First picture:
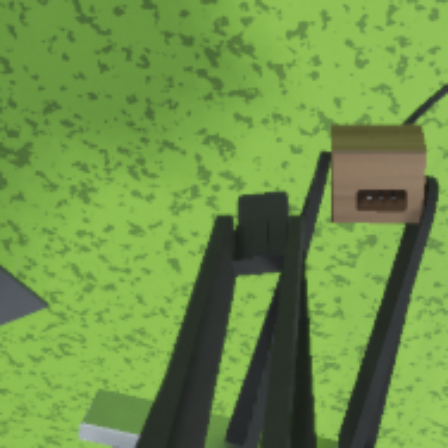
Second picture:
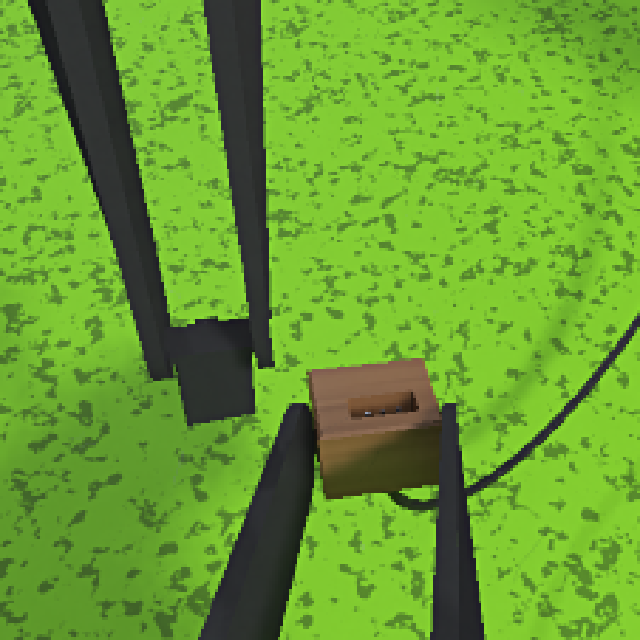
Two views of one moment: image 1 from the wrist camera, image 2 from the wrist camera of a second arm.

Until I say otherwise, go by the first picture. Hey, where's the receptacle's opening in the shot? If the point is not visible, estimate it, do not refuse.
x=381, y=200

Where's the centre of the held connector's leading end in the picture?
x=263, y=199

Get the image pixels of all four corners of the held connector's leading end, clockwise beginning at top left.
x=237, y=194, x=286, y=189, x=289, y=204, x=241, y=209

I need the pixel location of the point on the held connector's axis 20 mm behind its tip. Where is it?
x=262, y=263

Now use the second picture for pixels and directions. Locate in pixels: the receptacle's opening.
x=382, y=404

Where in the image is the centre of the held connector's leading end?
x=219, y=408

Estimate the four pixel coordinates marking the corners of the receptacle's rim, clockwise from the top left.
x=346, y=398, x=413, y=390, x=419, y=410, x=351, y=419

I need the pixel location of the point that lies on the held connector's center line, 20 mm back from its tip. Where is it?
x=210, y=340

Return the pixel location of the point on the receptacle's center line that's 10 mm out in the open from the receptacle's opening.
x=381, y=361

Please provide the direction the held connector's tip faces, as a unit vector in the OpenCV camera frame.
[-0.17, 0.51, 0.84]

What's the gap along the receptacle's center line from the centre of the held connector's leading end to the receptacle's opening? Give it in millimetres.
2.5 mm

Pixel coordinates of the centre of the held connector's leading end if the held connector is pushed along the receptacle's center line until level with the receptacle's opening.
x=221, y=418

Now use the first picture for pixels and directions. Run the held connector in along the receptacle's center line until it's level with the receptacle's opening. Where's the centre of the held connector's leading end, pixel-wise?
x=264, y=194

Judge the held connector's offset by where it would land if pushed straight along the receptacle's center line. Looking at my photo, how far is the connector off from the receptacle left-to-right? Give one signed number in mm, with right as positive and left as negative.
-29.1 mm

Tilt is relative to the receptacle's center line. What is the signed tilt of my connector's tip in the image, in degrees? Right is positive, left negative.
-4°

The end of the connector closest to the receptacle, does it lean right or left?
It leans left.

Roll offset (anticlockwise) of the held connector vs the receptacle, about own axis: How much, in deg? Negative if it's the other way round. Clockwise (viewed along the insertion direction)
6

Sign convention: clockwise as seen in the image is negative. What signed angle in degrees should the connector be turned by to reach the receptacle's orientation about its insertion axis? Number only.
-6

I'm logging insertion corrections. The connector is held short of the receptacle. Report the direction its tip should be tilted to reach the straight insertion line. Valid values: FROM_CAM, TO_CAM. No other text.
FROM_CAM

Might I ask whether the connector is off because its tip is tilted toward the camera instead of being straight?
Yes

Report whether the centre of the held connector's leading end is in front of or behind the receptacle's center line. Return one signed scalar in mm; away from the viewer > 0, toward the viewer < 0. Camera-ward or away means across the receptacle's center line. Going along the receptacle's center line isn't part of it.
-0.3

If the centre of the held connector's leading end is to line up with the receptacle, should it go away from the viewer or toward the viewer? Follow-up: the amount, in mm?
Away, 0.3 mm

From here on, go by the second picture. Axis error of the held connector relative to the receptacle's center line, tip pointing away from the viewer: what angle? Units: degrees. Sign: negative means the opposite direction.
18
